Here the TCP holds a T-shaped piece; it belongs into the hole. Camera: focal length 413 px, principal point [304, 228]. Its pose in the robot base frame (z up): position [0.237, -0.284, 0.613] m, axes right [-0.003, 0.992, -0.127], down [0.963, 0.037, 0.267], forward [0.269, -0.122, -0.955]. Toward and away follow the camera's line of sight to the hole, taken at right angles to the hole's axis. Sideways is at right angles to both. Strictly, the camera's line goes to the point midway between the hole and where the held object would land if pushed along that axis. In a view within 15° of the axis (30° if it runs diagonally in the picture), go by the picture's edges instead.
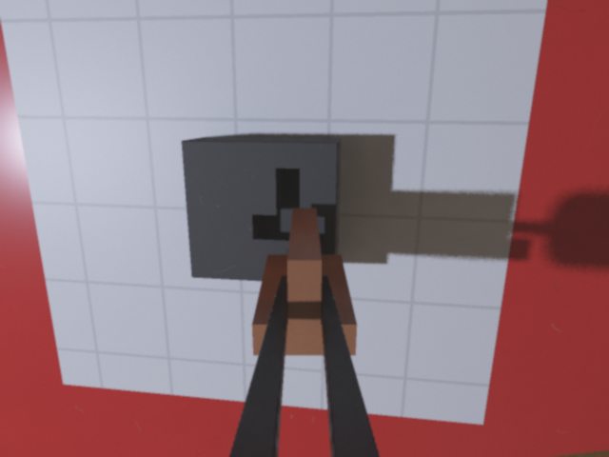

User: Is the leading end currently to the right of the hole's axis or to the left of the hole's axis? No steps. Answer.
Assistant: right
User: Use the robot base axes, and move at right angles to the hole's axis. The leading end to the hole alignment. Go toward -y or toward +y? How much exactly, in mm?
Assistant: -y, 9.9 mm
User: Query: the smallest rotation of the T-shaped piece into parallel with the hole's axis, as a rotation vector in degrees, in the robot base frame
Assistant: [7, -2, 0]
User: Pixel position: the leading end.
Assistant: [304, 243]
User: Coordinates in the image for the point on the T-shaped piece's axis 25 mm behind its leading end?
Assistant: [304, 262]
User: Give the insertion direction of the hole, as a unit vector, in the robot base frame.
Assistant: [0.00, 0.00, -1.00]
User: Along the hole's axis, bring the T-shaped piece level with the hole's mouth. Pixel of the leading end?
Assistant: [306, 239]
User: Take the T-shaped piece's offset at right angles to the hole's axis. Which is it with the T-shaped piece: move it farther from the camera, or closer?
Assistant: Move it closer to the camera, 11.3 mm.
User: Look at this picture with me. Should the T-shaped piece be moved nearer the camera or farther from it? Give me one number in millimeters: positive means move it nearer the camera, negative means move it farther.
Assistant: +11.3 mm
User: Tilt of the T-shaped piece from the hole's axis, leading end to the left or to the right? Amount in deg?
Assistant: left, 8°
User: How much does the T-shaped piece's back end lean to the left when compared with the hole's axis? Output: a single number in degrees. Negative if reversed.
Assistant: -8
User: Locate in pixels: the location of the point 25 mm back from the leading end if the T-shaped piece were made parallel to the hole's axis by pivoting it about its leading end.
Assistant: [297, 260]
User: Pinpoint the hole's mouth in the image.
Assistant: [287, 205]
